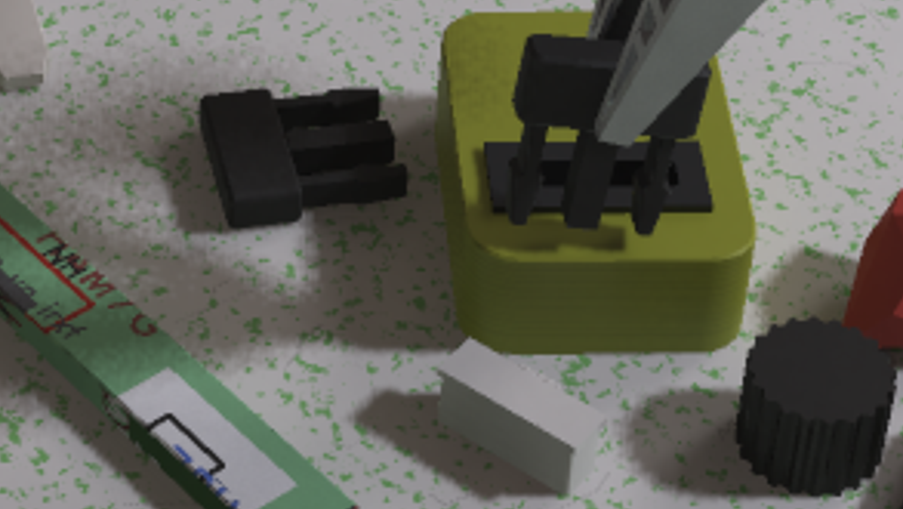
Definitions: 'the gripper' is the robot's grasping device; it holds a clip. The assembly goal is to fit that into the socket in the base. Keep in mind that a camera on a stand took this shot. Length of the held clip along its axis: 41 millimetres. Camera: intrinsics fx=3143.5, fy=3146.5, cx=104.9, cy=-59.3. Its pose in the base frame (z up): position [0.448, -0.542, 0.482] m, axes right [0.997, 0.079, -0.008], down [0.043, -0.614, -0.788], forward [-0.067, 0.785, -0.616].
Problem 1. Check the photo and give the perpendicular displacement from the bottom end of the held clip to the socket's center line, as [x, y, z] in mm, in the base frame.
[5.1, 18.9, 0.0]
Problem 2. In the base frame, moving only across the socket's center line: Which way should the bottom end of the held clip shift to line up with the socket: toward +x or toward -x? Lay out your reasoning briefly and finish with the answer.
Move to the right ≈ 2.8 mm, along [0.99, -0.12, 0.00]
Move further from the camera ≈ 19.3 mm, along [0.12, 0.99, 0.00]
x: 2.8 × 0.99 + 19.3 × 0.12 = 5.1 mm
=> +x
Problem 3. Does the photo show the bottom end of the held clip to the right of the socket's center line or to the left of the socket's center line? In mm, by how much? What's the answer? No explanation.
left, 2.8 mm
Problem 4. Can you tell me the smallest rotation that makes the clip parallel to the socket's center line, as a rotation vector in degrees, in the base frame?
[9, -7, 0]
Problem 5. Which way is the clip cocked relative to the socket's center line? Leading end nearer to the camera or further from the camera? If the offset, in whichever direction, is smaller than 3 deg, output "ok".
nearer
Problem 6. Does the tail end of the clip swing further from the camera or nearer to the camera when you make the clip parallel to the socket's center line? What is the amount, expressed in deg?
nearer, 10 deg
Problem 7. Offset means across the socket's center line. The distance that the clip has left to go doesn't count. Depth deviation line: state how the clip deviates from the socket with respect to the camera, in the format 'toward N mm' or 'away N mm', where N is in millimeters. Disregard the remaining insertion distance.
toward 19.3 mm
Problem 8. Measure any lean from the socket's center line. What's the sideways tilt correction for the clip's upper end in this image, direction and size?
Left, 6°
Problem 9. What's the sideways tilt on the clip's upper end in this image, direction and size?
Right, 6°
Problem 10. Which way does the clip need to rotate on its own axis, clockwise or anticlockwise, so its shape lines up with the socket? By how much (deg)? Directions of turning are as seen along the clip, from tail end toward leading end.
clockwise, 2 deg
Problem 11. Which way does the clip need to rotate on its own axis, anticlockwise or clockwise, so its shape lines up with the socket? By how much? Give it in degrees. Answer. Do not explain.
clockwise, 2 deg
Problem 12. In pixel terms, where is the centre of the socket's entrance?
[597, 173]
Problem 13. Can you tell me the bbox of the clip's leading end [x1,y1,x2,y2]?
[504, 203, 652, 236]
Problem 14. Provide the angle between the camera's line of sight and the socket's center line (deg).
48 deg
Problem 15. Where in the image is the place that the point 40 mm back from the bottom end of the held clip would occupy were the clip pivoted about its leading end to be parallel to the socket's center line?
[595, 71]
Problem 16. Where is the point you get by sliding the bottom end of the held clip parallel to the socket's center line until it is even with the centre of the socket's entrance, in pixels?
[576, 233]
